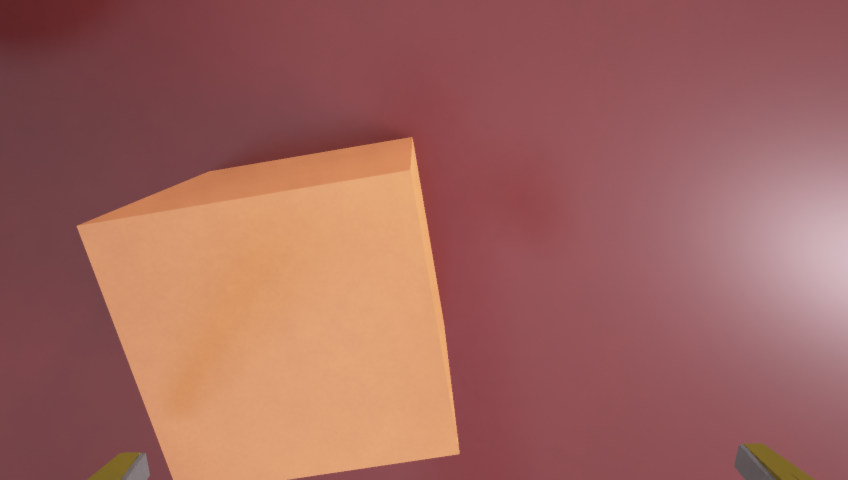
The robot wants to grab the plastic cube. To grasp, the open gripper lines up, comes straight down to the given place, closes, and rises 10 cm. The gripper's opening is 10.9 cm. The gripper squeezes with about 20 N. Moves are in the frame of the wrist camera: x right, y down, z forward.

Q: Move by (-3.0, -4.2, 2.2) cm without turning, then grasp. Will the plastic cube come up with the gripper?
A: Yes.

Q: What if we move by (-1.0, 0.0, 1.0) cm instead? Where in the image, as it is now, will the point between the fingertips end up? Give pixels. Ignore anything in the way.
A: (393, 437)

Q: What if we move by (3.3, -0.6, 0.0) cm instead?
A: (620, 425)
